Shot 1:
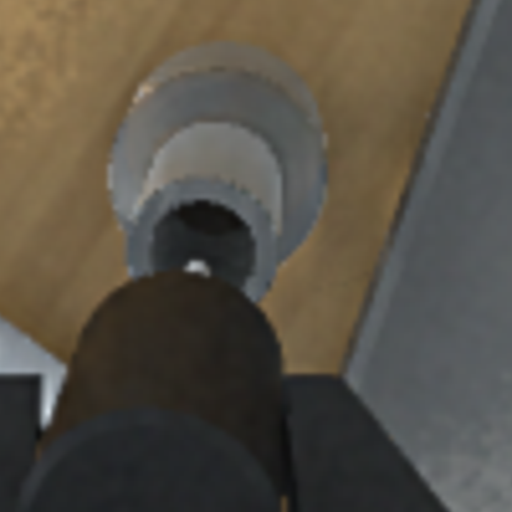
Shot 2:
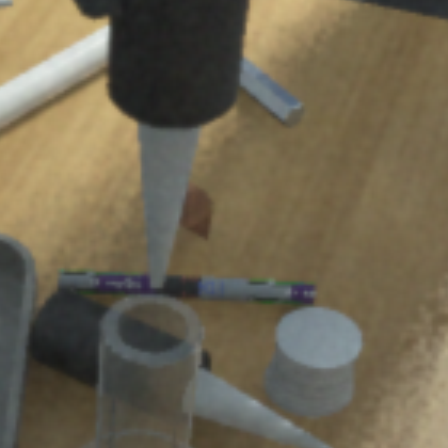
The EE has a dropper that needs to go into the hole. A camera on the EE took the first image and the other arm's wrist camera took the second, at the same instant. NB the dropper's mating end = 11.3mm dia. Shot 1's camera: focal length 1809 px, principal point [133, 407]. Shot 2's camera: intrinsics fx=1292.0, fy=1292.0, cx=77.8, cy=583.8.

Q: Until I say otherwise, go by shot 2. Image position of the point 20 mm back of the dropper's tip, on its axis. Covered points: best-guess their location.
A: [164, 189]
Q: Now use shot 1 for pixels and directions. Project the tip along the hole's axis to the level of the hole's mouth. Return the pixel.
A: [202, 247]
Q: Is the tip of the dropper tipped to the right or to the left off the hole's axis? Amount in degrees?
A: 0 degrees
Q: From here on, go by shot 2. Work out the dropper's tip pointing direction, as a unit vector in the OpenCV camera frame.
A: [-0.01, 0.58, 0.82]
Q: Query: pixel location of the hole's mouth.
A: [152, 327]
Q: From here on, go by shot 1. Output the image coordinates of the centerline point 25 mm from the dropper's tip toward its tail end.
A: [186, 331]
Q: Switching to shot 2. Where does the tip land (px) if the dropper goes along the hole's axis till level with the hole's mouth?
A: [152, 330]
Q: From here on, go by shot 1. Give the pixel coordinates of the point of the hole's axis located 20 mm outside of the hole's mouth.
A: [192, 296]
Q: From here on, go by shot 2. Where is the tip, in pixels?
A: [156, 284]
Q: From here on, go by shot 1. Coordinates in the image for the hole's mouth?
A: [201, 253]
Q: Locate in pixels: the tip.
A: [197, 270]
